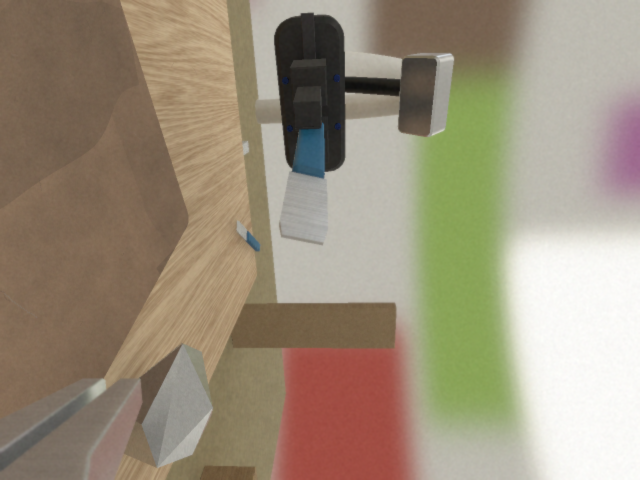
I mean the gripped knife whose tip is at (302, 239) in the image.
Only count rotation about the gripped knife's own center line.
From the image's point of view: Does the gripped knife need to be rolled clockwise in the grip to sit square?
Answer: No

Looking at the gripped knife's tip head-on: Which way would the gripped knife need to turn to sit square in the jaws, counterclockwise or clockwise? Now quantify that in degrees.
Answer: 16° counterclockwise

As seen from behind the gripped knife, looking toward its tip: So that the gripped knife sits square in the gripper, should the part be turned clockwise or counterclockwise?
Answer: Clockwise
